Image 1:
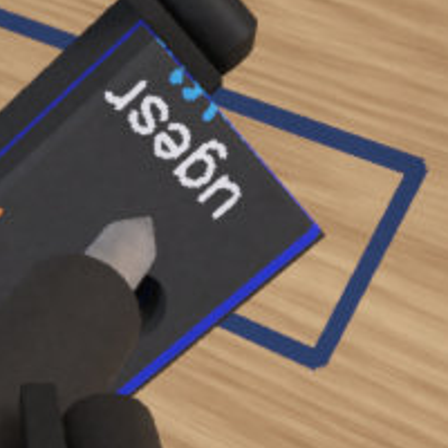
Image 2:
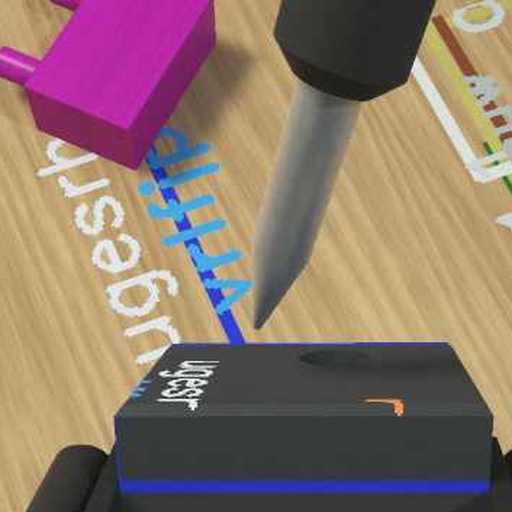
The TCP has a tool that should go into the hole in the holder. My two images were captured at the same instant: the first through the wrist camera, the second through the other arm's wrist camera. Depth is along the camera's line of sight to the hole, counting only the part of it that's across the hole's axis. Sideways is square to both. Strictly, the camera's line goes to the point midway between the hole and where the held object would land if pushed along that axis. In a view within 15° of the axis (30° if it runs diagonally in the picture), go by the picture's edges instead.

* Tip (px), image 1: (147, 220)
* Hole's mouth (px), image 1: (130, 306)
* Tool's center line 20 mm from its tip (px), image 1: (90, 297)
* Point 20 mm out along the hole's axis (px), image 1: (176, 396)
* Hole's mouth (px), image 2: (335, 357)
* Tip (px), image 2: (256, 327)
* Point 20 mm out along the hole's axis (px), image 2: (336, 146)
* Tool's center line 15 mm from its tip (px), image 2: (304, 172)
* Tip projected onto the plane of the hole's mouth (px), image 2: (257, 376)
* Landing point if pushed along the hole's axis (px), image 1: (137, 204)
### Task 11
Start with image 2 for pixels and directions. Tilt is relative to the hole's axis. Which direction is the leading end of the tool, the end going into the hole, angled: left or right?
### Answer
left
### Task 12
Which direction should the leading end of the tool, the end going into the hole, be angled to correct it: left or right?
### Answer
right
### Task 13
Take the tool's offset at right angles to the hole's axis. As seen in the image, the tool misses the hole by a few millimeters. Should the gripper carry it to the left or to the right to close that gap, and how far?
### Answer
To the right, 7.6 mm
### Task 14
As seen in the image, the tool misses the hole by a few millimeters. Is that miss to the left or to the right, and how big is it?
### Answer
To the left, 7.6 mm
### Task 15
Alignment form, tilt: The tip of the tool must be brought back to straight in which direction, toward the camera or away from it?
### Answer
The tip must be brought back 19.6° toward the camera.
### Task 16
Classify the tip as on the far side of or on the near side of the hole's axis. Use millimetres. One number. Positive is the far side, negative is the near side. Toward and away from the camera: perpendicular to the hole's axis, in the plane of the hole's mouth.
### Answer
-7.6
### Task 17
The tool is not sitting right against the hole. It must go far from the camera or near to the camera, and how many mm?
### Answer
Far from the camera, by 7.6 mm.
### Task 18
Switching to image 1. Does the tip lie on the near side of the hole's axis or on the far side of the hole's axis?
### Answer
Near side
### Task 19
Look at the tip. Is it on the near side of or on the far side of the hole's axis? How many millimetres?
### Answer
9.3 mm to the near side
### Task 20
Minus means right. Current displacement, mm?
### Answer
-5.4 mm
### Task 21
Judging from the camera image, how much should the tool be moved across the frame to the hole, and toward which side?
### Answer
5.4 mm toward the left
